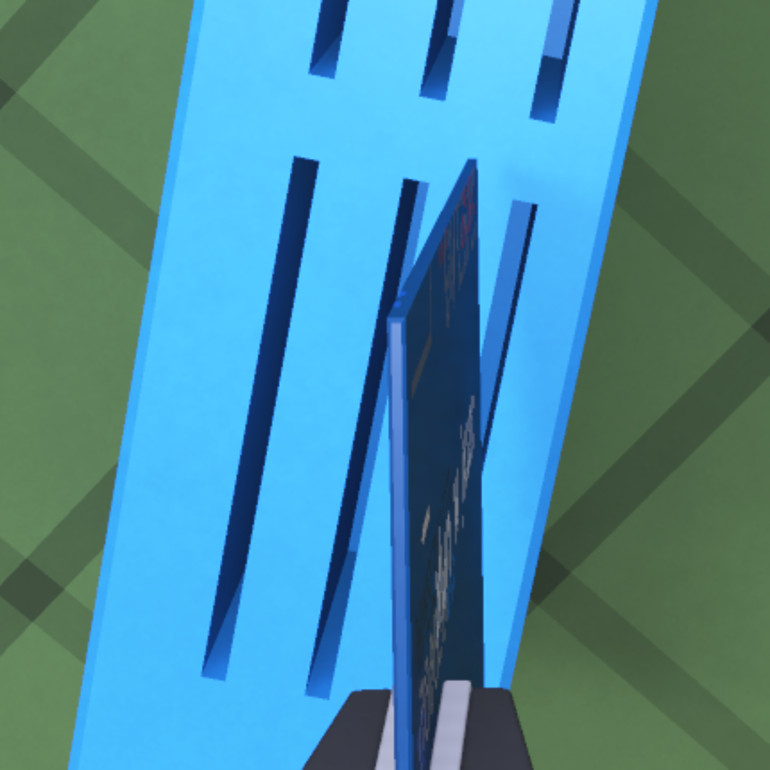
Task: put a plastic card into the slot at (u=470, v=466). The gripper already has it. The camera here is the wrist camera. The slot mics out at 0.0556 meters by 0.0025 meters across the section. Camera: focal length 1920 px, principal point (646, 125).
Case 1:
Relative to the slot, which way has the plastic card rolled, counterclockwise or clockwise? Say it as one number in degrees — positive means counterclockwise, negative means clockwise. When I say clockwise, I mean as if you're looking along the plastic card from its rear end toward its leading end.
12
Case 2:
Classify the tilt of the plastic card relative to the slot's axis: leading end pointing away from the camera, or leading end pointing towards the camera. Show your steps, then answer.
Leading end at (476, 444)
50 mm back along its center line: (446, 619)
If it were straight, that would be at (430, 718)
The difference has a component of 96.8 px towards the camera
At about 13.4 px/mm, that's 96.8 / 13.4 = 7.2 mm
Its rear end leans asin(7.2 / 50) = 8° that way, so its leading end points away from the camera
Final answer: Away
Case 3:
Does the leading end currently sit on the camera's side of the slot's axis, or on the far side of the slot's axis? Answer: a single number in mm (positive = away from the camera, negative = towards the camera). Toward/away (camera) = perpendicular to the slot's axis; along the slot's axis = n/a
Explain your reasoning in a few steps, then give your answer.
Leading end at (476, 444), slot at (470, 466)
Gap along the axis ≈ 9.4 mm
Pushed straight in, it lands at (482, 408)
Its miss has a component of 59.5 px towards the camera
Scale that way ≈ 9.49 px/mm
Offset = 59.5 / 9.49 = 6.3 mm
Final answer: -6.3
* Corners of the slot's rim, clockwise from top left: (512, 199), (538, 204), (431, 718), (407, 714)
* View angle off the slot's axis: 23°
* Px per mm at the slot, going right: 10.1
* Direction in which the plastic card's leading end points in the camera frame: [-0.05, -0.07, 1.00]
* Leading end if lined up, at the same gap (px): (464, 505)
